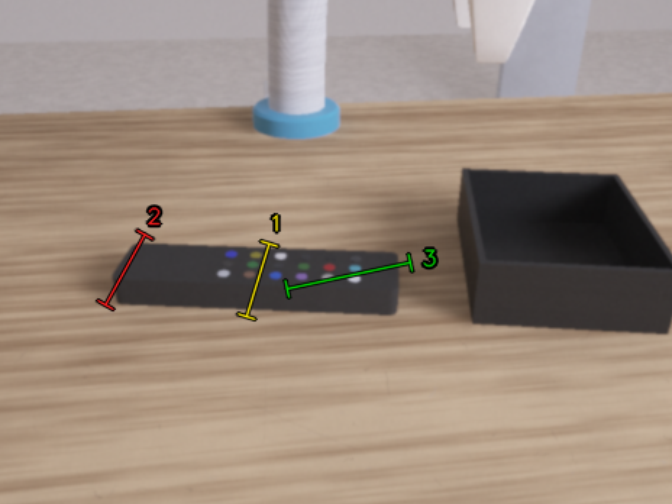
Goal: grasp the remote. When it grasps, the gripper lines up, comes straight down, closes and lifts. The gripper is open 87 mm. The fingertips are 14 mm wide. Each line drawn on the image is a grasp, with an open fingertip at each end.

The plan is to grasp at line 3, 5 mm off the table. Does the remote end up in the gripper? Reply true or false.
false
